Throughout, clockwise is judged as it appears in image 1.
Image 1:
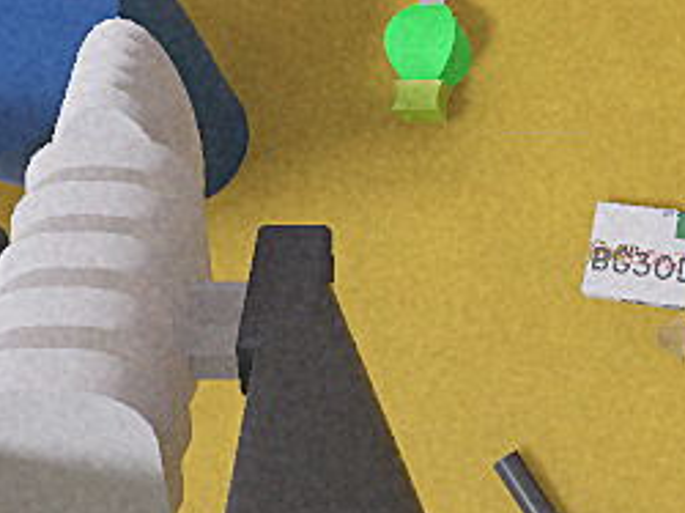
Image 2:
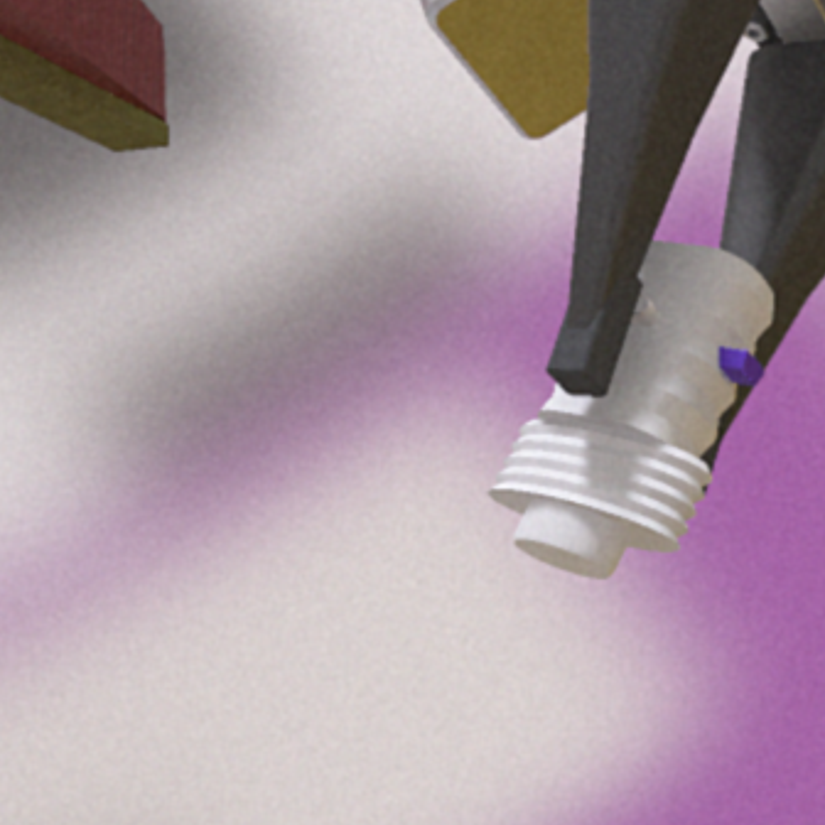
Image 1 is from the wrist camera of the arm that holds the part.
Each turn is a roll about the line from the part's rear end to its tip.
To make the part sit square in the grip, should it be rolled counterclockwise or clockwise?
Counterclockwise
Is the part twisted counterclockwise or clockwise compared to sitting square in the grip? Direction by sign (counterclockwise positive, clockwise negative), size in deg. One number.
-2
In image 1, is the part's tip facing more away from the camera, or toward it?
Away
